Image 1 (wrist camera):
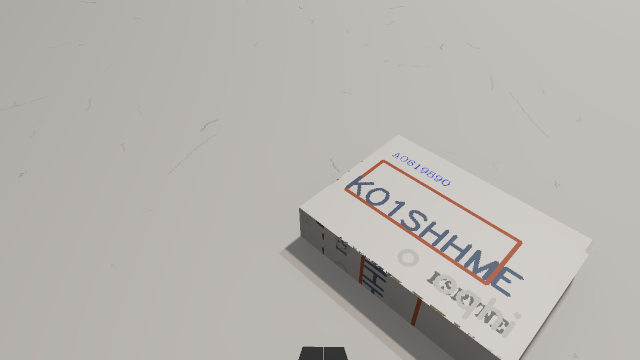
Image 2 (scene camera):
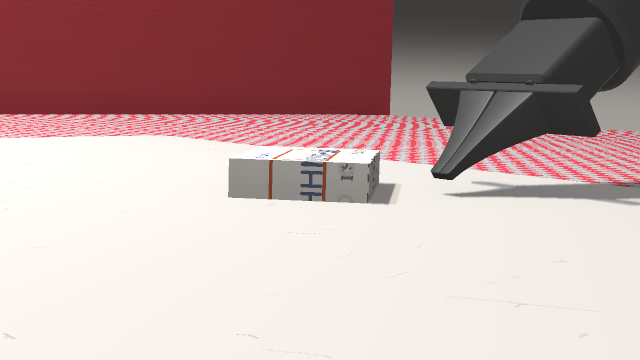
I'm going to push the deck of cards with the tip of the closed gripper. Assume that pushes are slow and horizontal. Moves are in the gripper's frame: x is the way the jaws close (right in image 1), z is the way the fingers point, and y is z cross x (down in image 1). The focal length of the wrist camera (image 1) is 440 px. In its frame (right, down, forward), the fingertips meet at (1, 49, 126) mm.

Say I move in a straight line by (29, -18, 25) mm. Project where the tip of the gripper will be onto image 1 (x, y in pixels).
(408, 263)

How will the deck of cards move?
It slides along with almost no turn.

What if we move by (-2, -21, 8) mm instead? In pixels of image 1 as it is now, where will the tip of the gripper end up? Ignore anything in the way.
(315, 271)

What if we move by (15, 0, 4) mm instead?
(372, 345)
